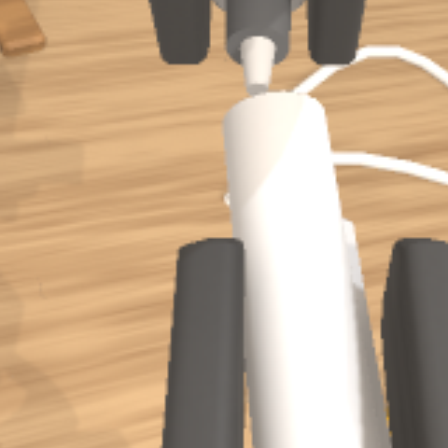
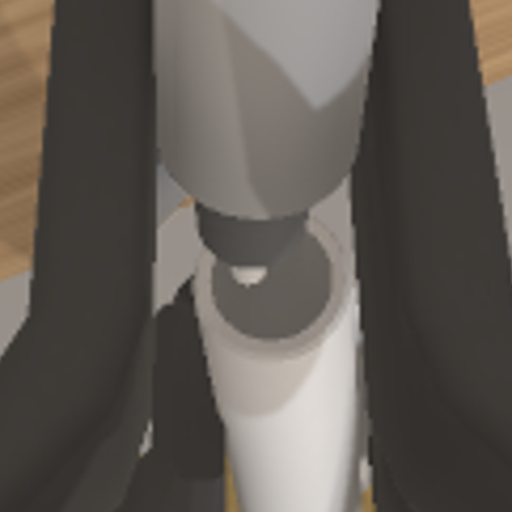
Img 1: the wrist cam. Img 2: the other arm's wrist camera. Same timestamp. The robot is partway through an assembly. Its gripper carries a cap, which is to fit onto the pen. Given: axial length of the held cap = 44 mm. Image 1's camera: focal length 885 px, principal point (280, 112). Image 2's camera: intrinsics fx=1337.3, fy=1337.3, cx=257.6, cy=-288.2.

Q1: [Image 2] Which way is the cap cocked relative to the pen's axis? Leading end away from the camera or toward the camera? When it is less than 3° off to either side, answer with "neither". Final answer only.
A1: Toward

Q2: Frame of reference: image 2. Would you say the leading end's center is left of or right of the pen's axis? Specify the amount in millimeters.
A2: Right, 1 mm

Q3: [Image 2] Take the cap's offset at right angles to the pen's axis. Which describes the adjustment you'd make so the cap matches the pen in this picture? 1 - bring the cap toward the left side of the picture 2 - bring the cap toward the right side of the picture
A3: 1

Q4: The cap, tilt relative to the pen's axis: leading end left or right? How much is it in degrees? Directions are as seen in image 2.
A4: Left, 6°

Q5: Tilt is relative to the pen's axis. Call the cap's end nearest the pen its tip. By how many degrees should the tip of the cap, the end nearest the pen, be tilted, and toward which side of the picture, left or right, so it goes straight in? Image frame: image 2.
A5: 6° to the right

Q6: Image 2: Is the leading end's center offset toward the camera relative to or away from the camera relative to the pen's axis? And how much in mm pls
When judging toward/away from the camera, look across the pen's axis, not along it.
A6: Away, 1 mm
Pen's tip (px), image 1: (257, 90)
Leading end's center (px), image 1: (273, 117)
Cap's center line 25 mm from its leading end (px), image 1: (310, 399)
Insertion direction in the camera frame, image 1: [-0.01, -0.81, 0.59]
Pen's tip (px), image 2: (248, 267)
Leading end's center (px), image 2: (271, 278)
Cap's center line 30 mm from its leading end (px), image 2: (296, 471)
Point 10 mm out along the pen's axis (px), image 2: (242, 357)
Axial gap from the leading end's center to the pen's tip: 2 mm
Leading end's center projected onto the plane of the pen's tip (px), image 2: (273, 254)
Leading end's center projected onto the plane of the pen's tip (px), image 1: (273, 95)

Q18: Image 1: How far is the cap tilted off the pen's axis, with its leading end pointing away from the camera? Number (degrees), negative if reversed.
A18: -4

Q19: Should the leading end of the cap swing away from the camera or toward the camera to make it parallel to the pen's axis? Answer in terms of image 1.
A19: Away

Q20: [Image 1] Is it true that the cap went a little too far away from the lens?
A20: Yes

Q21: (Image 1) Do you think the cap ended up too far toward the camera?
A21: No
